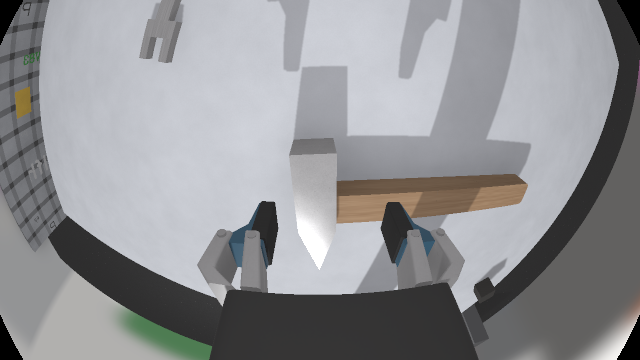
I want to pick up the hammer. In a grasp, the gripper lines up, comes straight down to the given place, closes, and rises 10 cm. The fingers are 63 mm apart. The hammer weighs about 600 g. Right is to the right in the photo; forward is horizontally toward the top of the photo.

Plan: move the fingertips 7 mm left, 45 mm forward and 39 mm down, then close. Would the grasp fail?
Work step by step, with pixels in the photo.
Open fingertips: (269, 121) and (366, 123)
Their height above the table: 10 mm
Way in: clear.
Between the pads: nothing. They close 5 mm to the side of it.
Answer: Yes.
